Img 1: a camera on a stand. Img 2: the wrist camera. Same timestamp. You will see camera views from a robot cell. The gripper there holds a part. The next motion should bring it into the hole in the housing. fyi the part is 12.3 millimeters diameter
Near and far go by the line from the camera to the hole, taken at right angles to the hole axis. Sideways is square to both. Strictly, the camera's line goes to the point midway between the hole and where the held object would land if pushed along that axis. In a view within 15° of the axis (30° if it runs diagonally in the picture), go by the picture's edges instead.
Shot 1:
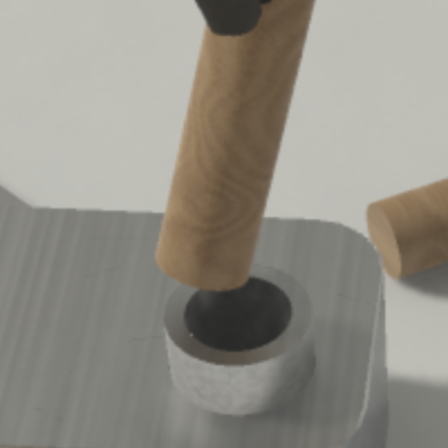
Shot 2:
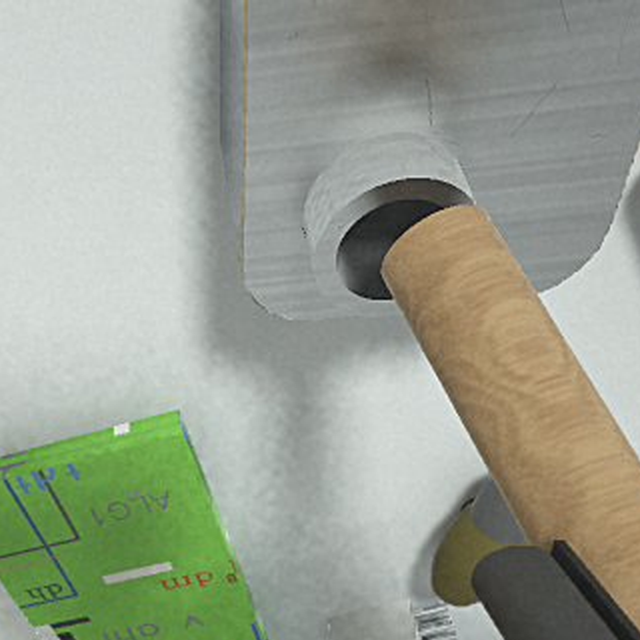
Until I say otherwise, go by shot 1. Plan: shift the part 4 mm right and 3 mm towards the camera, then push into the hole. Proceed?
Not yet. Swing the part's tail end 16 degrees left and 13 degrees towards the camera, pivoting on its tip. Then make that move, and guide it straight in.

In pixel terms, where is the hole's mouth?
(238, 313)

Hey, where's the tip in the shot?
(202, 265)

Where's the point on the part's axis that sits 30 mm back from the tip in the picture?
(250, 55)

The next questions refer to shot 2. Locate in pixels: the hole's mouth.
(396, 251)

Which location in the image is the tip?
(434, 247)

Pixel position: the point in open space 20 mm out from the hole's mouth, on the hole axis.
(431, 366)

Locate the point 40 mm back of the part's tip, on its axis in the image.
(614, 556)

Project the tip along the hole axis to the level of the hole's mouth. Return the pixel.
(423, 216)

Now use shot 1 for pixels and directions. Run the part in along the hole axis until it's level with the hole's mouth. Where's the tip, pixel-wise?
(206, 298)

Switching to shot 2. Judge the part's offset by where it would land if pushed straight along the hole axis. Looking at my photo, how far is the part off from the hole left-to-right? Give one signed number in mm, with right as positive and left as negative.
+4 mm

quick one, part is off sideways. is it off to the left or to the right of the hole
to the right
